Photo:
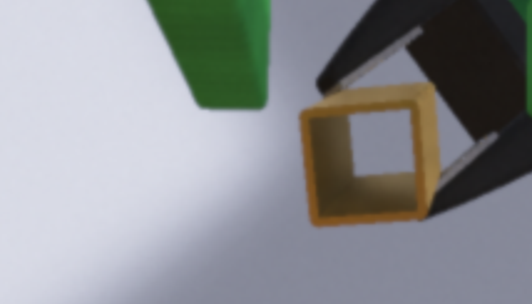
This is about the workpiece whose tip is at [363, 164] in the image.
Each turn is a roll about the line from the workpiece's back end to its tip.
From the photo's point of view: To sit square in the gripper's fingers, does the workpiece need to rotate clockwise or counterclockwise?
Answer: Counterclockwise
